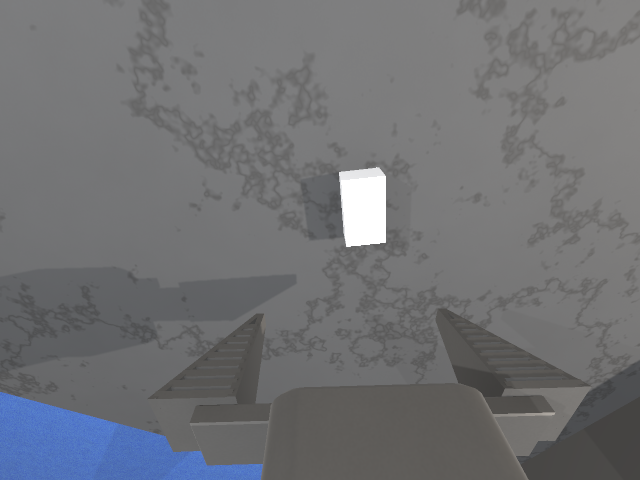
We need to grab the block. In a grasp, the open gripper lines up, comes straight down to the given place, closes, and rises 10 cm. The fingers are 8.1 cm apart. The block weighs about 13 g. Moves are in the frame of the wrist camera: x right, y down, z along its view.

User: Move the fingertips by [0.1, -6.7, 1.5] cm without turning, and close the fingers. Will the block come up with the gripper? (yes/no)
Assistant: yes
